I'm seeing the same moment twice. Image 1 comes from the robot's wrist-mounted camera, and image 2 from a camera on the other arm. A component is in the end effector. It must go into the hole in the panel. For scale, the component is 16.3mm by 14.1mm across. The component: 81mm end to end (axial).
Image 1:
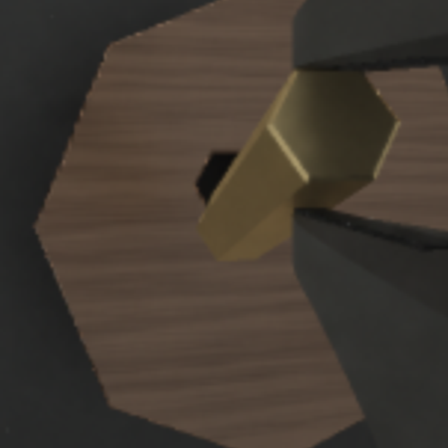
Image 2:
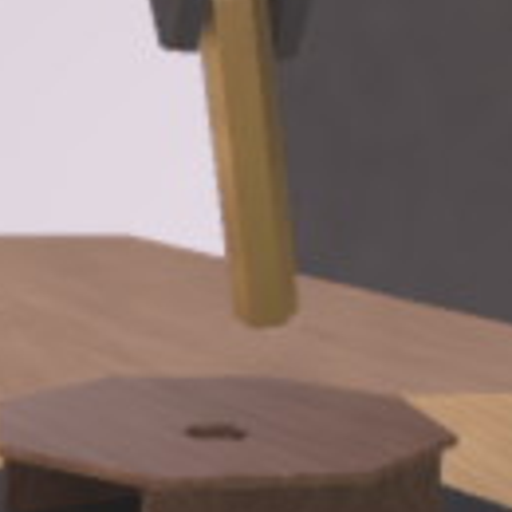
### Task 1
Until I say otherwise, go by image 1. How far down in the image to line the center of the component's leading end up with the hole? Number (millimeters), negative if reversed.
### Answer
-9.3
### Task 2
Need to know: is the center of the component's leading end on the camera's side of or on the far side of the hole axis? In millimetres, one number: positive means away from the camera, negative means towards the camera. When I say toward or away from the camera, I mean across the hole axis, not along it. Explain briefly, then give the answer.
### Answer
Image 1: tip at [233, 227], hole at [230, 184]
Image 2: tip at [266, 315], hole at [217, 431]
Let g be the gap along the axis, d the offset away from image 1's camera, and s the offset downward in image 1
s ≈ 9.3 mm
In image 1 it looks 2.7 mm out along the axis: 0.36 g + 0.93 d - 0.06 s = 2.7
In image 2 it looks 28.9 mm out along the axis: 0.97 g + 0.22 d + 0.06 s = 28.9
Solving: g = 31.2 mm, d = -8.6 mm
Answer: -8.6
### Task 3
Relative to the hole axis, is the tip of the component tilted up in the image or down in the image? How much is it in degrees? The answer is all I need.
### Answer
Down, 13°
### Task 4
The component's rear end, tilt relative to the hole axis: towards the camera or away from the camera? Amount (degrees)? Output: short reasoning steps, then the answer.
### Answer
Tip at [233, 227]
50 mm back along its center line: [281, 177]
If it were straight, that would be at [349, 274]
The difference has a component of 82.9 px towards the camera
At about 5.94 px/mm, that's 82.9 / 5.94 = 14.0 mm
Its rear end leans asin(14.0 / 50) = 16° that way, so its tip points away from the camera
Answer: Towards, 16°
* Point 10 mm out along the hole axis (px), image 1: [245, 188]
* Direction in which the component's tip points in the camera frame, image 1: [-0.02, 0.30, 0.96]
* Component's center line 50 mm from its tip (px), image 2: [244, 122]
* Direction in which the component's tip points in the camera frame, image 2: [0.07, 0.87, 0.48]
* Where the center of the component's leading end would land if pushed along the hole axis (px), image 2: [262, 438]
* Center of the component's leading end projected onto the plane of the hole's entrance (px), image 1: [188, 209]
